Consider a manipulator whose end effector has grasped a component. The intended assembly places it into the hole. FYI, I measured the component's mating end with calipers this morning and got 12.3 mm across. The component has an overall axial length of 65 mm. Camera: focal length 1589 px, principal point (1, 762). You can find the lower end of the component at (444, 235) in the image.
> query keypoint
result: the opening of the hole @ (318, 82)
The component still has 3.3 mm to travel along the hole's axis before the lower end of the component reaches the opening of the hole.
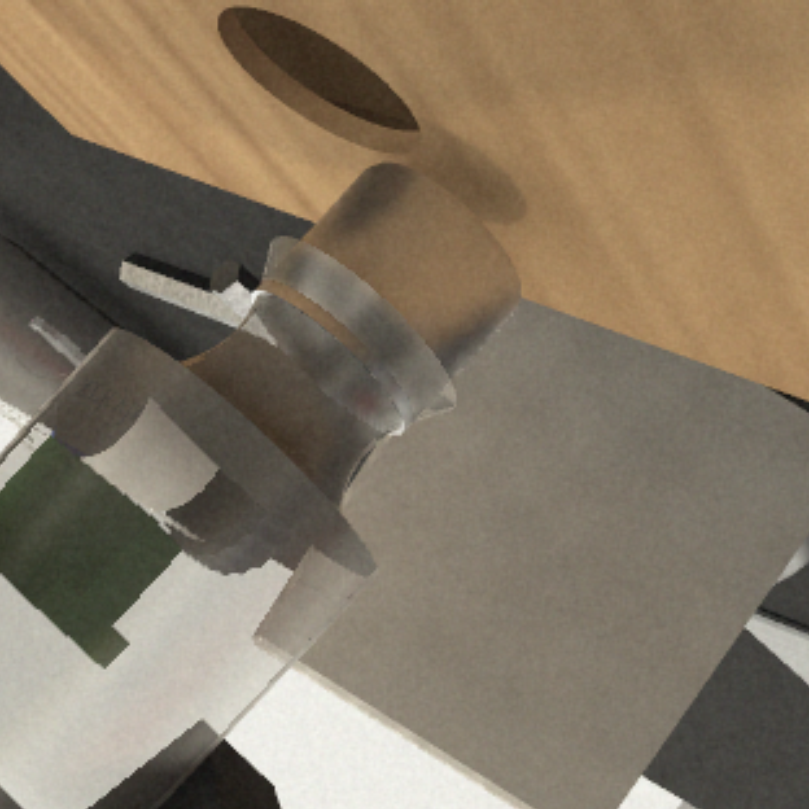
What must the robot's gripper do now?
Tilt the component's rear end 10 degrees right and 2 degrees away from the camera, pivoting on its tip. Shift the component 11.2 mm left. Then push it straight in.
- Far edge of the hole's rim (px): (303, 117)
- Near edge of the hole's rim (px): (334, 42)
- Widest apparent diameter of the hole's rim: 238 px
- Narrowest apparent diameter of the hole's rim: 79 px
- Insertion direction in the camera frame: [0.53, -0.84, -0.13]
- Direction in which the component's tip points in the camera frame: [0.68, -0.73, -0.09]
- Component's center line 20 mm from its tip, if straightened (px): (259, 524)
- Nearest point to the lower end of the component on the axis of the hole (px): (286, 133)
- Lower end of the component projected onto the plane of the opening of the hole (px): (476, 185)
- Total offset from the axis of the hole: 11.2 mm
